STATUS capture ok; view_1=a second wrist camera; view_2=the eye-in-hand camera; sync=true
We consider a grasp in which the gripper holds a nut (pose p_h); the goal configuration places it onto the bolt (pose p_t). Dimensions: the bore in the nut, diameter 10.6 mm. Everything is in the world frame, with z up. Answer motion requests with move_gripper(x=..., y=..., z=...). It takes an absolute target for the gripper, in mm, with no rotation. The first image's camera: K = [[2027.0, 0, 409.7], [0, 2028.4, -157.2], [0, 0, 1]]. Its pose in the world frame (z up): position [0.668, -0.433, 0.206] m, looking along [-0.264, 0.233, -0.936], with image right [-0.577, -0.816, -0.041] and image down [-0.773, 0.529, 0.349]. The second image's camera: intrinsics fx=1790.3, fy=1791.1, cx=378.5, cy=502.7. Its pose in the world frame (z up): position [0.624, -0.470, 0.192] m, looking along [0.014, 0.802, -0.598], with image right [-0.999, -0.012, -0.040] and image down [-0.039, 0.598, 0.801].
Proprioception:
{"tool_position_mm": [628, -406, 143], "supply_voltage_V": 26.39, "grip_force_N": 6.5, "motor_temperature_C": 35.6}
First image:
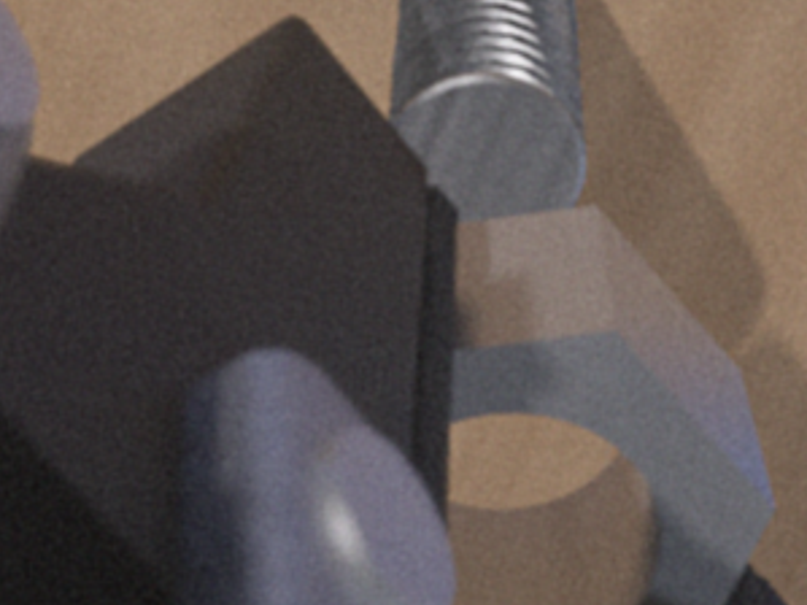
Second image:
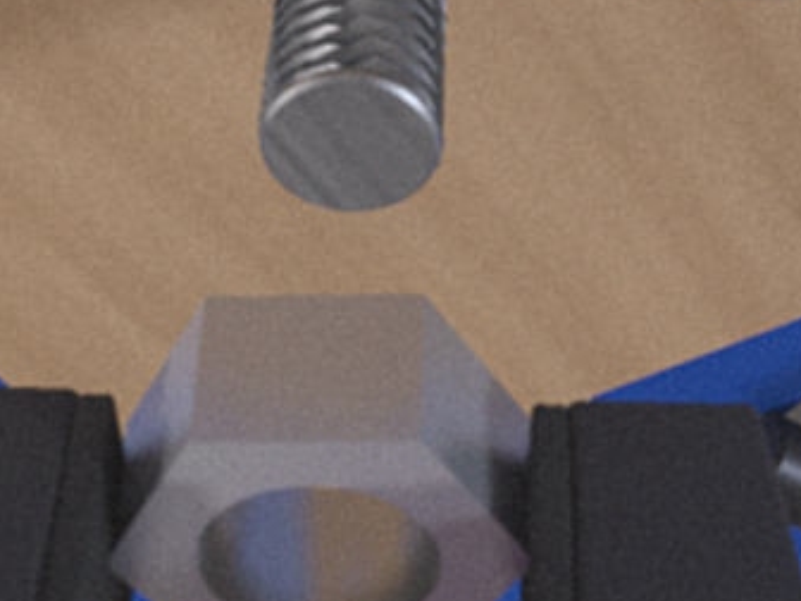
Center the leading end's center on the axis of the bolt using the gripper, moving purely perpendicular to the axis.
move_gripper(x=628, y=-405, z=143)
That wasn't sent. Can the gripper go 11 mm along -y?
move_gripper(x=628, y=-417, z=143)
